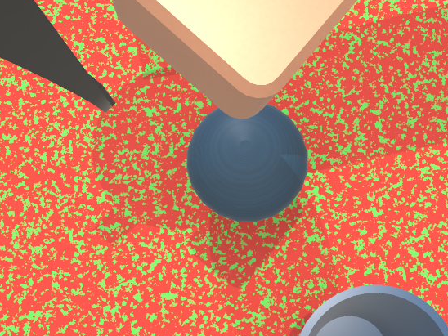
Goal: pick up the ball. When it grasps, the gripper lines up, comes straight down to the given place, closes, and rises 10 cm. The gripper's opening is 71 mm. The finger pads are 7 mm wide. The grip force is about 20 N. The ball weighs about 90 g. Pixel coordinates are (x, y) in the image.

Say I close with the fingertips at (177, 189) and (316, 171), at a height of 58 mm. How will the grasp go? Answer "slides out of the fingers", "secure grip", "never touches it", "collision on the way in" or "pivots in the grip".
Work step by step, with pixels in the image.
Way in: clear.
The fingers overlap it by 6 mm from their tips.
They meet a corner or a slope.
That's too steep for friction to hold.
Answer: slides out of the fingers
